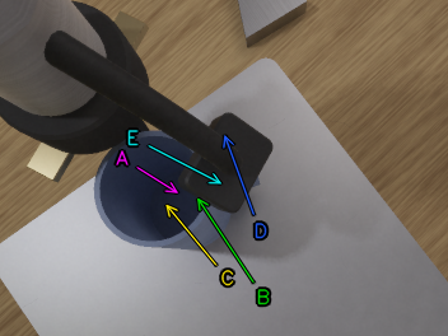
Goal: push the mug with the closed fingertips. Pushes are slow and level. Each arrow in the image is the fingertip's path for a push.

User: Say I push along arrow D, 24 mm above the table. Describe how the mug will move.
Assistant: It slides, and turns counterclockwise by about 50° (seen from above).
